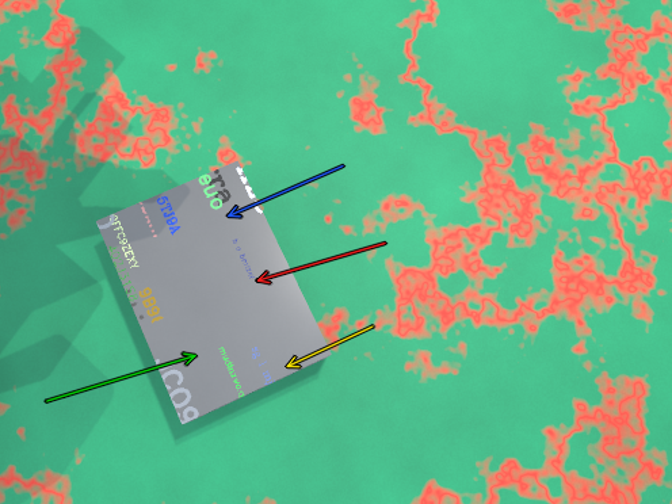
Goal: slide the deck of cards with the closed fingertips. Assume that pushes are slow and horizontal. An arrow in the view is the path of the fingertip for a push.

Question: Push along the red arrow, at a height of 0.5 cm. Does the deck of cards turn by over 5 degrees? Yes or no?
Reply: No
